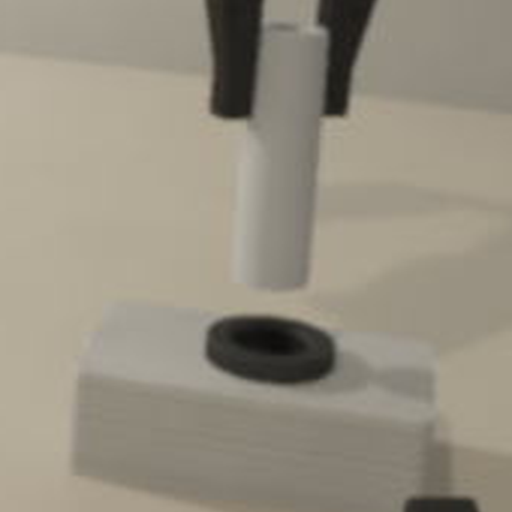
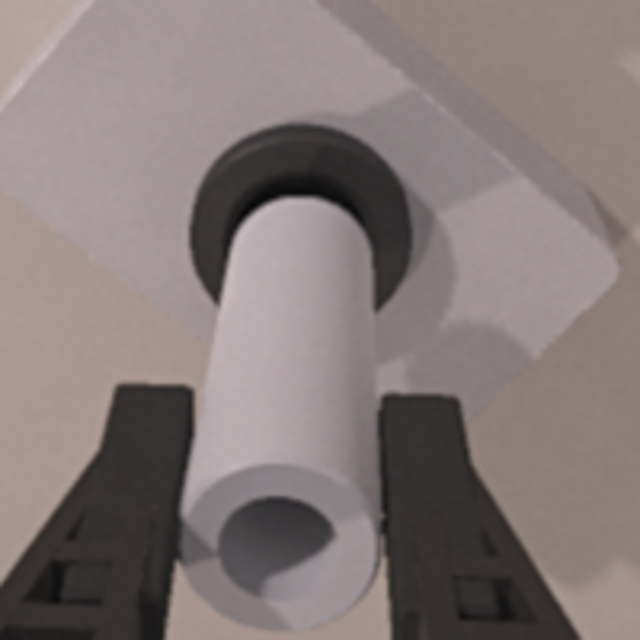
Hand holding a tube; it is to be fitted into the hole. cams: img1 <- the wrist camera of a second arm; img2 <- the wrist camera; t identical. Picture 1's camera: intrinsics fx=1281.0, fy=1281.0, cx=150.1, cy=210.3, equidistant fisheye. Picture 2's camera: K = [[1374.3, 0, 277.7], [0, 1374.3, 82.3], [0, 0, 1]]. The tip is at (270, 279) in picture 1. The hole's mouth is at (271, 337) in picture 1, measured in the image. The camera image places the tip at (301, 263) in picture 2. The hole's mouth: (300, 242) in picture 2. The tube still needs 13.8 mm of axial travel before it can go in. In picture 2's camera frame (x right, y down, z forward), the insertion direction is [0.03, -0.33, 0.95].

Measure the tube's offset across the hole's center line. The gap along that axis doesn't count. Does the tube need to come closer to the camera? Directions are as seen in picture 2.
No.
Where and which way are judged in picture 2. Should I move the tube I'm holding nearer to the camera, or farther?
I should move it farther.
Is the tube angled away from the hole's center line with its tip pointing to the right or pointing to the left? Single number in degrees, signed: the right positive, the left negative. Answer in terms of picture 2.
+1
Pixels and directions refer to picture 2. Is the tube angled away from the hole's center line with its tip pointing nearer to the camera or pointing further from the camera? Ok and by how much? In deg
2° further
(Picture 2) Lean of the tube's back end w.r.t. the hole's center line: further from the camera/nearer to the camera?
Nearer
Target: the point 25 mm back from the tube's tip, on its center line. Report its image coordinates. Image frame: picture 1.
(278, 179)
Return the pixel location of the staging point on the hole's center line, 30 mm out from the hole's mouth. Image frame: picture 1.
(286, 219)
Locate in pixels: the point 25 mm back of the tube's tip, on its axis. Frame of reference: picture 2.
(293, 354)
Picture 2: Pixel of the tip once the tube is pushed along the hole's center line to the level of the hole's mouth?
(302, 219)
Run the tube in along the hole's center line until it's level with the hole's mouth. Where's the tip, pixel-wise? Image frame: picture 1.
(264, 332)
